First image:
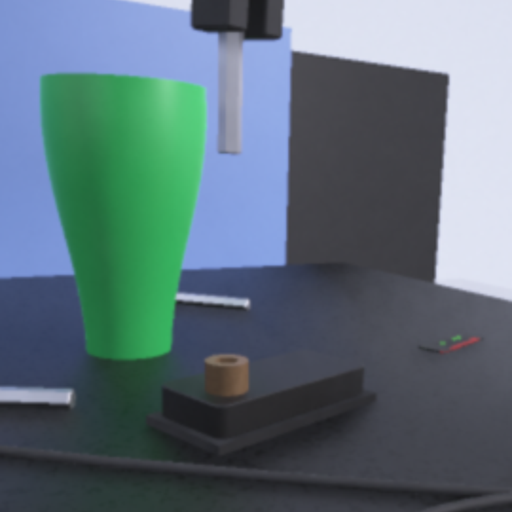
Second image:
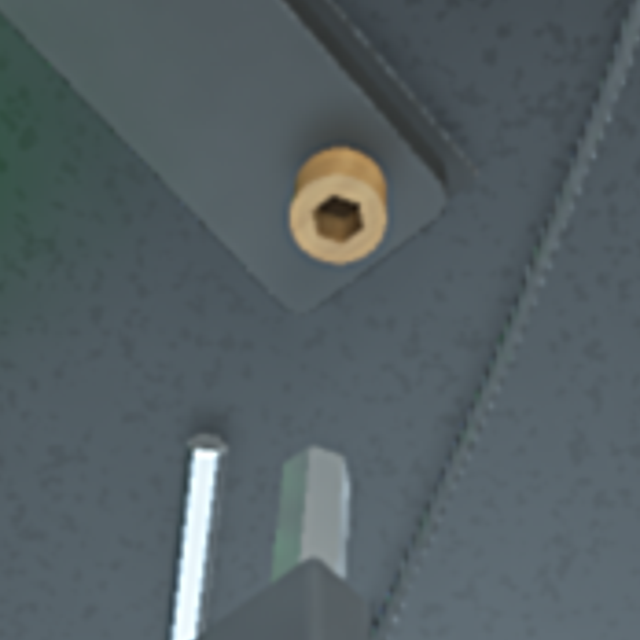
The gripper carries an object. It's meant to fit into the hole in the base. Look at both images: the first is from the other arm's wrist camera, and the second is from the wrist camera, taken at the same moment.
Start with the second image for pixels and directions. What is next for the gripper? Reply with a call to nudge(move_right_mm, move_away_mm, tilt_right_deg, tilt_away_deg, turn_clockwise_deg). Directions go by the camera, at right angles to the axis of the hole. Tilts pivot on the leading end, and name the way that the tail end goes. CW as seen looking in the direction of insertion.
nudge(0.1, 0.1, 0, 0, 0)
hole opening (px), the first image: (226, 360)
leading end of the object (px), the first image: (229, 153)
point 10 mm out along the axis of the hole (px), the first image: (227, 332)
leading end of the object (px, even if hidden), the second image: (316, 471)
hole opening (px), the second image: (337, 219)
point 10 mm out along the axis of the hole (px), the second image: (335, 247)
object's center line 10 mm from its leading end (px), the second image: (312, 522)
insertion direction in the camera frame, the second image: [0.06, -0.52, 0.85]
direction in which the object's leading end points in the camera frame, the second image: [0.06, -0.52, 0.85]
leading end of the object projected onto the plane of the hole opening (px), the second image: (337, 219)
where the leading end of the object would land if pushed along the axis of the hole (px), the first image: (227, 360)
